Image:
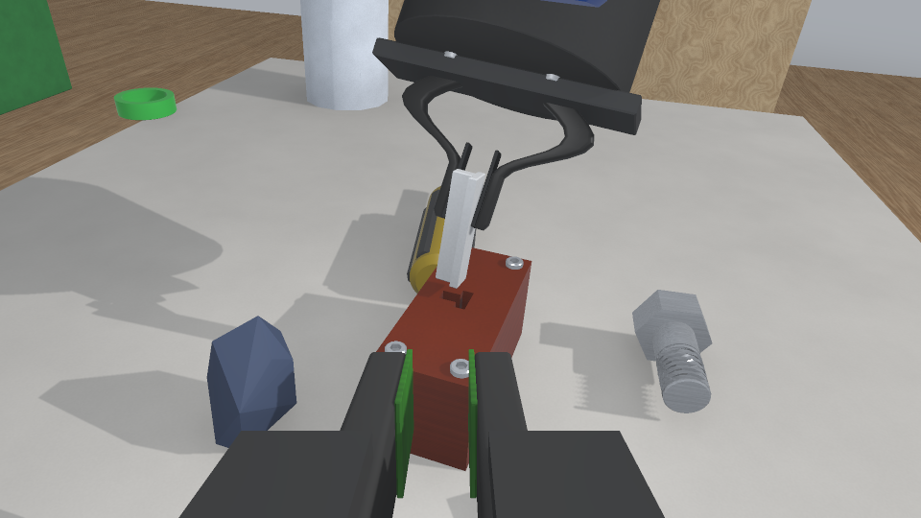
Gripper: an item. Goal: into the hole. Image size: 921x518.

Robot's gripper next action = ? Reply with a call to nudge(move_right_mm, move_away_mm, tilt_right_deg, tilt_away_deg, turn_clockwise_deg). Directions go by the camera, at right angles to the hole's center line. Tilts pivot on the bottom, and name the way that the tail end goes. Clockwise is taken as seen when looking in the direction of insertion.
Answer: nudge(2.4, -3.7, -6, -7, -2)
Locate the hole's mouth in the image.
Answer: (455, 297)
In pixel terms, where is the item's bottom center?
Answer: (449, 280)
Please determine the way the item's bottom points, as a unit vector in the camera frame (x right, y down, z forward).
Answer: [-0.16, 0.90, 0.41]
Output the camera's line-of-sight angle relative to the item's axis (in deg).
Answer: 63
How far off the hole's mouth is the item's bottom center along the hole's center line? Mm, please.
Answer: 4.4 mm
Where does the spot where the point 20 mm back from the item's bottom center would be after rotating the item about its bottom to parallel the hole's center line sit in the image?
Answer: (452, 229)
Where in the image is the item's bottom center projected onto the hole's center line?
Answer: (455, 287)
